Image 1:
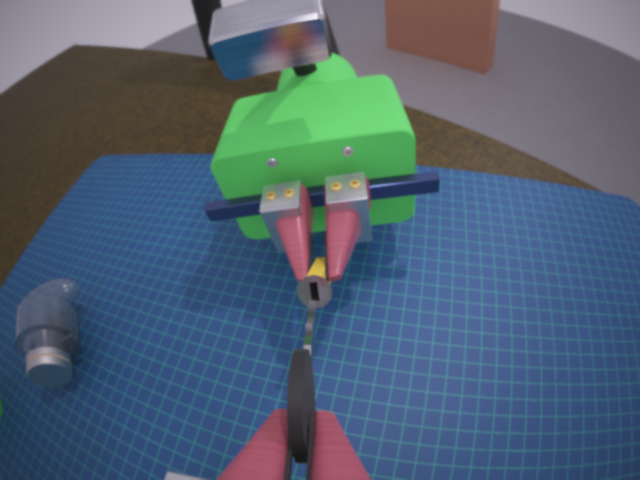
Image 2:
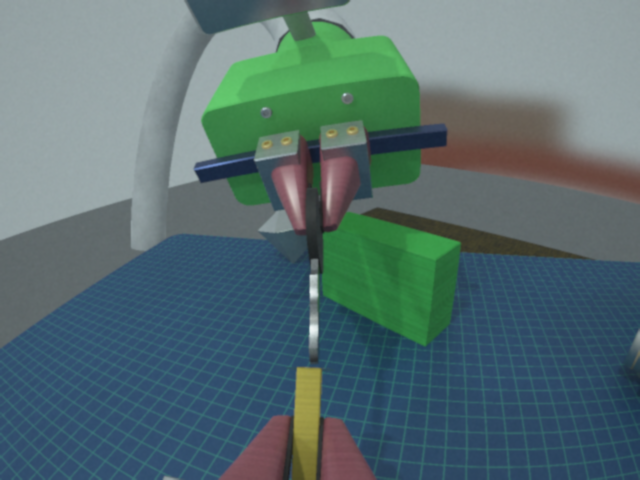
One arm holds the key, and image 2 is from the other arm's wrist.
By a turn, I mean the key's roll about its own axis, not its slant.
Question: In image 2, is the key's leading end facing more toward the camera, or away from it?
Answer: toward
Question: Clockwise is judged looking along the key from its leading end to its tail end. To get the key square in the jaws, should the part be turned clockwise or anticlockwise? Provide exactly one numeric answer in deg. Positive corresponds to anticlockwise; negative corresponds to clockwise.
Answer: 5
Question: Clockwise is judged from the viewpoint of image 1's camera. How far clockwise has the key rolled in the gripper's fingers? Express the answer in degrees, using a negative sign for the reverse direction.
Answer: -5
